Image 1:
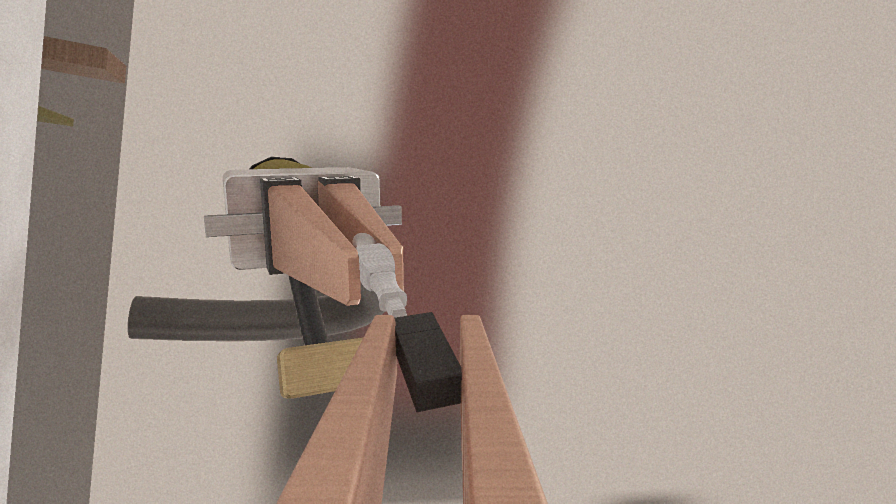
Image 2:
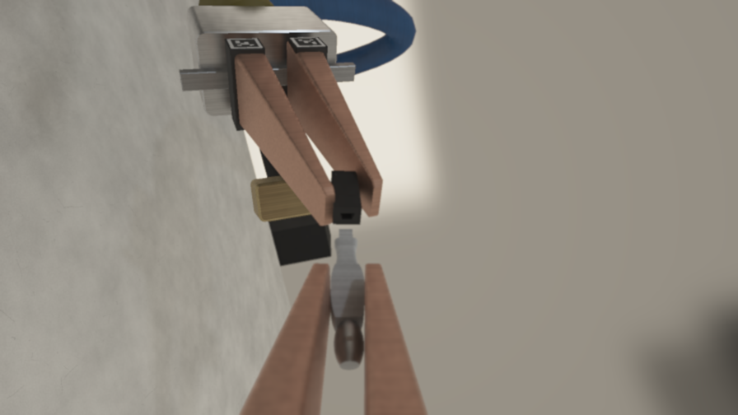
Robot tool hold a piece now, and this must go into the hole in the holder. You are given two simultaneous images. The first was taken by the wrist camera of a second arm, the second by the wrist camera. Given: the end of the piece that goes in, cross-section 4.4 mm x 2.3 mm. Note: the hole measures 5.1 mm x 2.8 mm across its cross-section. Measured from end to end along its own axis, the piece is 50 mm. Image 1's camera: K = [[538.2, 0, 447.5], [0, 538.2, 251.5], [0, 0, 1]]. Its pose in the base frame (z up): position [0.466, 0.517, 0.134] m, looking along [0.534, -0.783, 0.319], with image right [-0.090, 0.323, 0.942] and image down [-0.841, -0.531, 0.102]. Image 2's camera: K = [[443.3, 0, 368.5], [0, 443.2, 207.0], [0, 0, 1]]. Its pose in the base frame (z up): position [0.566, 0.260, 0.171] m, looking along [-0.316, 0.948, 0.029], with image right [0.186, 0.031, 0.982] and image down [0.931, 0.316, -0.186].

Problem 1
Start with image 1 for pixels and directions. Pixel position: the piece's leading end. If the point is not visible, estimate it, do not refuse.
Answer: (398, 313)
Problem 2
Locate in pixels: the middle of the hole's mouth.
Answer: (412, 328)
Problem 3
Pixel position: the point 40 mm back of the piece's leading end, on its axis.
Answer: (367, 249)
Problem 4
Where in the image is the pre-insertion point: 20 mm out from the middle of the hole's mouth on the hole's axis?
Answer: (394, 288)
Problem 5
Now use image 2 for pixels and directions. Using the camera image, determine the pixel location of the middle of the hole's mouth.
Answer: (347, 216)
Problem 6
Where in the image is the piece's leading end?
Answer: (345, 231)
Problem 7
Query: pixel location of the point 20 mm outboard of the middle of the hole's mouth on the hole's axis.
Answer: (351, 256)
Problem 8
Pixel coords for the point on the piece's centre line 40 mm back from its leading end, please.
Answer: (348, 331)
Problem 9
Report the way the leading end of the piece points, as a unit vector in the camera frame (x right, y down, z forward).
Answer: [-0.06, -0.60, 0.80]
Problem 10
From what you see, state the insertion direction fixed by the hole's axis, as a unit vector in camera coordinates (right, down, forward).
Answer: [-0.10, -0.60, 0.79]
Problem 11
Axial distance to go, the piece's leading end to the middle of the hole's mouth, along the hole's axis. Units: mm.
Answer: 9 mm
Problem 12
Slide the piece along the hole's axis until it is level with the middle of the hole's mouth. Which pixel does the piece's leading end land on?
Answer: (343, 213)
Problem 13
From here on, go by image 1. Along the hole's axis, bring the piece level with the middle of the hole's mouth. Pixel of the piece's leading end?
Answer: (407, 333)
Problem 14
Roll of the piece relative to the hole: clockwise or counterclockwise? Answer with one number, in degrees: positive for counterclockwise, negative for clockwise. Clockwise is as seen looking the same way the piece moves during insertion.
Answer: 2
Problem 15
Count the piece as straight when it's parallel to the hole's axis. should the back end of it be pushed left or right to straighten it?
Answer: right
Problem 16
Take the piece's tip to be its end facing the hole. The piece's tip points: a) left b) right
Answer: b
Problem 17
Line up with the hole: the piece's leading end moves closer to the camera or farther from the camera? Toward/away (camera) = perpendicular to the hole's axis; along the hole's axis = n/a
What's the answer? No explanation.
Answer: closer
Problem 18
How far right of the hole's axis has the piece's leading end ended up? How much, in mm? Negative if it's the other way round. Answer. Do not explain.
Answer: -1
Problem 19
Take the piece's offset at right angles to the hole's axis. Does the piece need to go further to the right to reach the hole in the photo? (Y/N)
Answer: Y
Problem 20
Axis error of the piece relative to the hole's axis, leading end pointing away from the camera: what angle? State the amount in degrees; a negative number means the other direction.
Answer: 1
